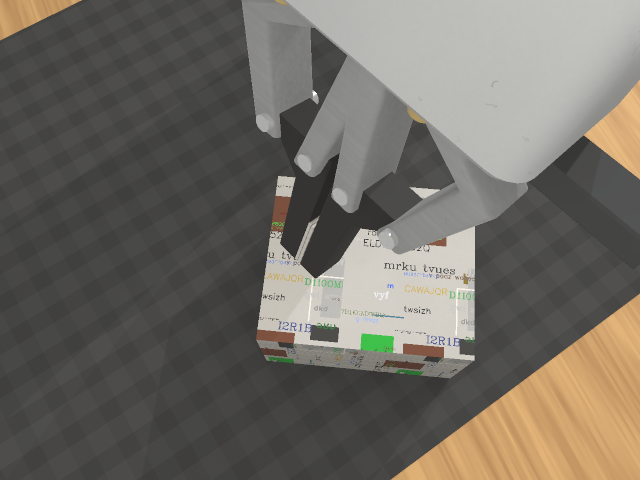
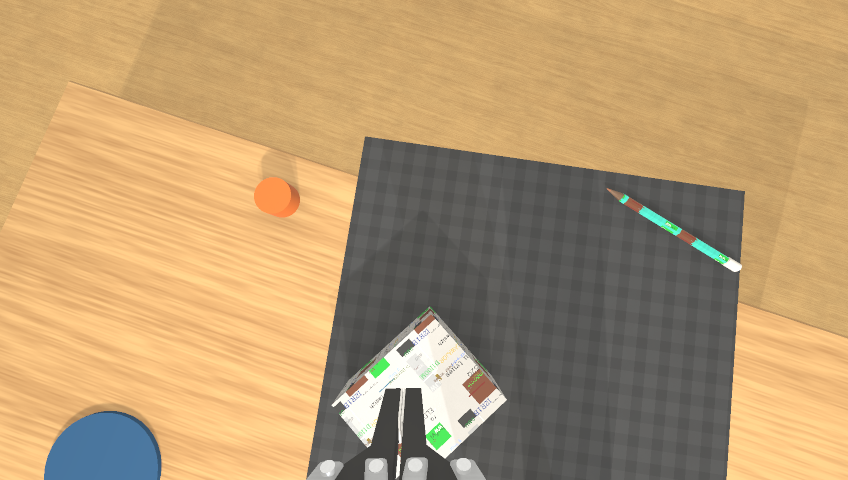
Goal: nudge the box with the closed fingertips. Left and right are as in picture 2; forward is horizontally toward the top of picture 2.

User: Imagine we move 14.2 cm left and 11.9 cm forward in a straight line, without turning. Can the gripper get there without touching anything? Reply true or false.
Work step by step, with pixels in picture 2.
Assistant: Path of the gripper's tip: (403, 398) to (98, 132)
Height above the table: 15.6 cm to 15.6 cm
Nothing is in the way.
Answer: true
